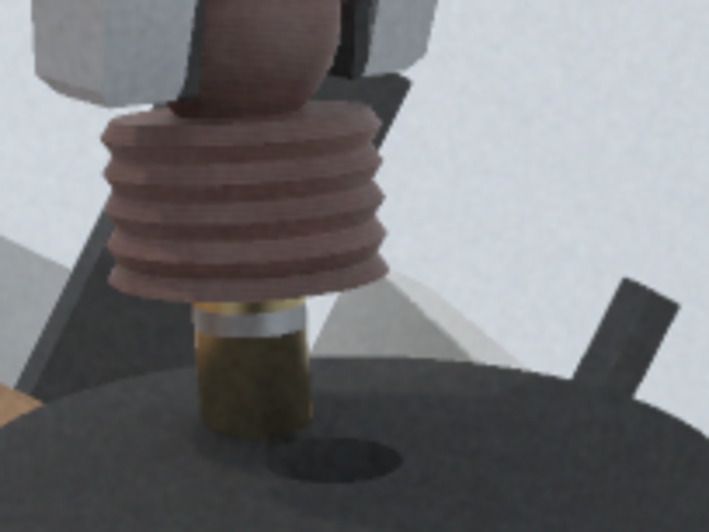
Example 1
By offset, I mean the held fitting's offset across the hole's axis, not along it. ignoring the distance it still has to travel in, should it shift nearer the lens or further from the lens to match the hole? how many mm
nearer the lens, 5.4 mm
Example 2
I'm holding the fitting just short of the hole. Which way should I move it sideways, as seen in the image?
Right.
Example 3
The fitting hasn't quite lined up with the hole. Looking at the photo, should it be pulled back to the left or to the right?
It should be pulled back to the right.
